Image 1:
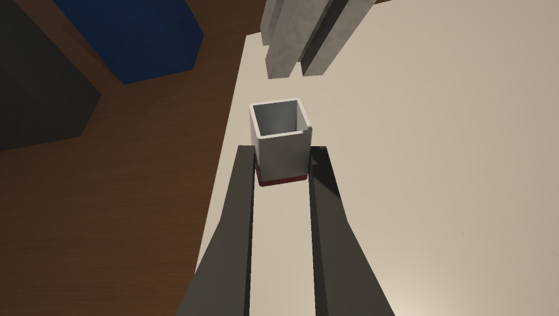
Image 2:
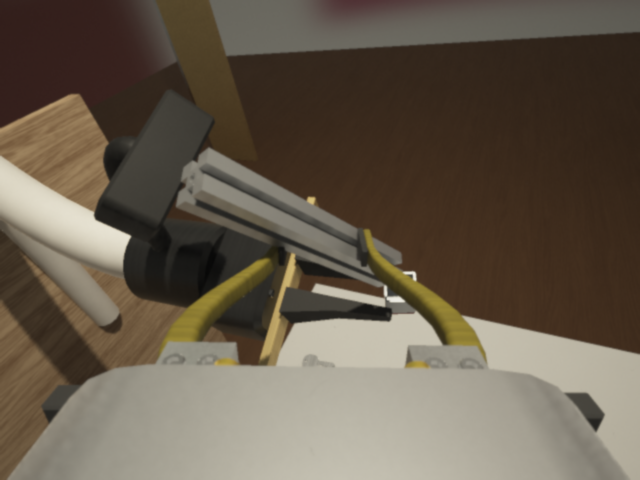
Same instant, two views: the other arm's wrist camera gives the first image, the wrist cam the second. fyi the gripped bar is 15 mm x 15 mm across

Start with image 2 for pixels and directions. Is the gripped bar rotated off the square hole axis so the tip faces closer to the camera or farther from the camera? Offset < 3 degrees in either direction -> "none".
farther
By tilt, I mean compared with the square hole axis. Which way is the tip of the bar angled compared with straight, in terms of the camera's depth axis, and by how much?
Away from the camera, 8°
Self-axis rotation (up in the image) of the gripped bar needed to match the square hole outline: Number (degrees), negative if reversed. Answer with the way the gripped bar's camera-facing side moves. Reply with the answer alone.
0
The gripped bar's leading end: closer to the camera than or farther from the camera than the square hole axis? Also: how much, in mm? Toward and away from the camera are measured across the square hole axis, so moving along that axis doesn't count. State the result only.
2 mm closer
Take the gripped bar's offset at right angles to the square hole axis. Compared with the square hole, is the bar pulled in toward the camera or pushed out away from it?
Pulled in
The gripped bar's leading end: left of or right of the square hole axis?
left
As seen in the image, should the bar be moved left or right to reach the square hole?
Right
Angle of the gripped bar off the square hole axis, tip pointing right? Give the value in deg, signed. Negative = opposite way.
32
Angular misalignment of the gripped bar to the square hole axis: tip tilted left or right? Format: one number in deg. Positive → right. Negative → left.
32
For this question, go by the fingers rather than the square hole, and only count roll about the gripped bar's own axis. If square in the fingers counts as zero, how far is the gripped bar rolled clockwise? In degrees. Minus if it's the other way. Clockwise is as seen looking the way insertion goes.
-1
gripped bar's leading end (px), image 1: [291, 50]
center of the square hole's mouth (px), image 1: [279, 117]
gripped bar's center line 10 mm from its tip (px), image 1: [300, 31]
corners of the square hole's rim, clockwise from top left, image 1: [252, 105], [296, 99], [308, 129], [260, 136]
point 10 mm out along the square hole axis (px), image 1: [280, 92]
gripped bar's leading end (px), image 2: [389, 270]
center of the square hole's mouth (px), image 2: [400, 286]
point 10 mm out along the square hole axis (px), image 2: [400, 280]
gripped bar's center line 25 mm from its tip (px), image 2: [360, 256]
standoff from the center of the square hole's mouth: 28 mm
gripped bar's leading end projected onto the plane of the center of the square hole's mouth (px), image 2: [389, 289]
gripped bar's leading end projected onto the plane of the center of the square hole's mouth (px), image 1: [288, 128]
